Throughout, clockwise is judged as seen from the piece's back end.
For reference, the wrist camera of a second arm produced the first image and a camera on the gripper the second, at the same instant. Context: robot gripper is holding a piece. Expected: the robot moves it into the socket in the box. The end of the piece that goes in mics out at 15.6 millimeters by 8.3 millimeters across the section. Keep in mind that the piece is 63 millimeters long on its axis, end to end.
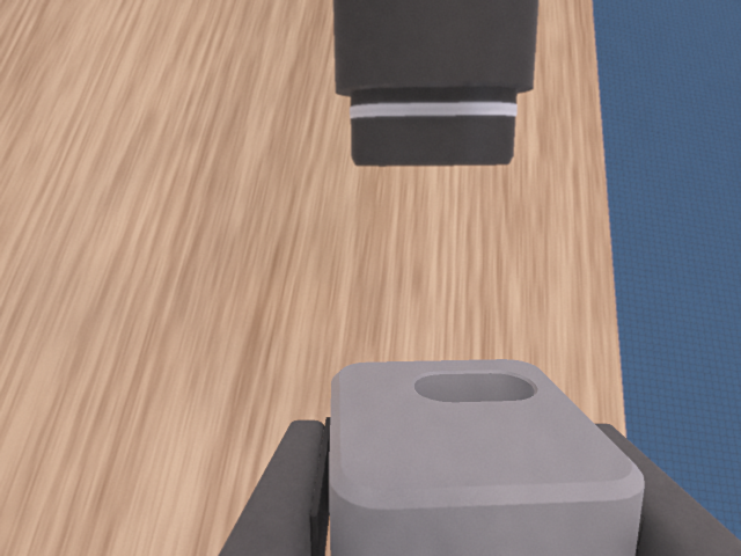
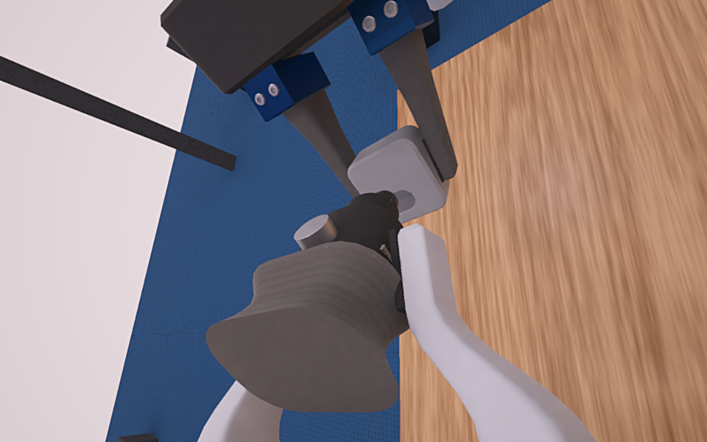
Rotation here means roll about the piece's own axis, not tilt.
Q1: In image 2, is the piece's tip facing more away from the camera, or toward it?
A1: away
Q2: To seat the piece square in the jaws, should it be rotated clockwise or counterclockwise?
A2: counterclockwise
